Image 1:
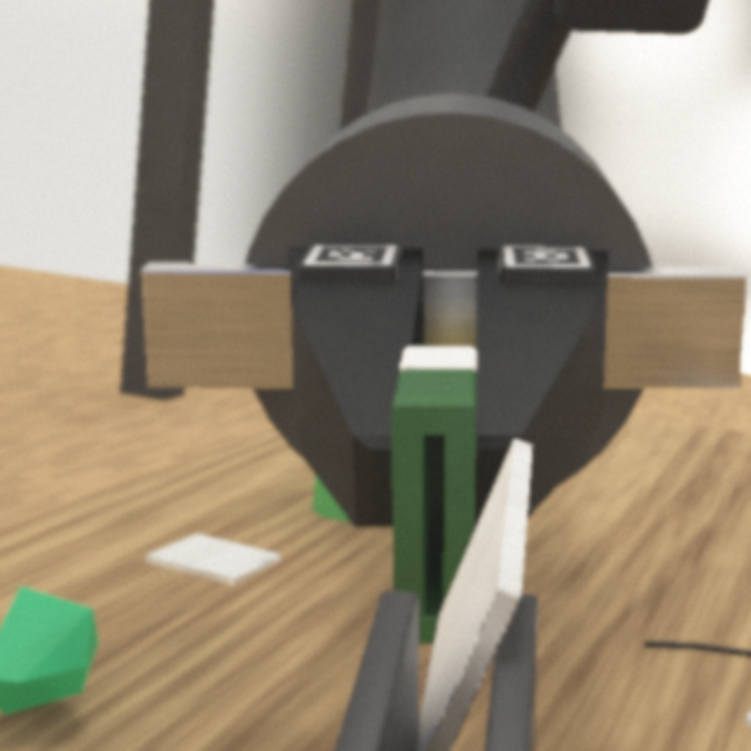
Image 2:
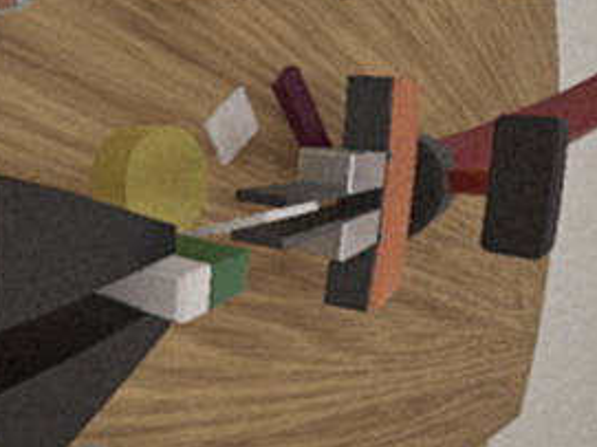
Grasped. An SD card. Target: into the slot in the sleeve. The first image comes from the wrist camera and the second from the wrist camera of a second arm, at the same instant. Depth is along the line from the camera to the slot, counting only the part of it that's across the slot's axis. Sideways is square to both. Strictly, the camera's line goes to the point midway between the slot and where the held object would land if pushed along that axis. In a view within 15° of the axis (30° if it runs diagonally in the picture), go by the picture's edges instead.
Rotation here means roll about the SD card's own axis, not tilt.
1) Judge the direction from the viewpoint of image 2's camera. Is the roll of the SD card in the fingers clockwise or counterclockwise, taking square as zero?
Counterclockwise
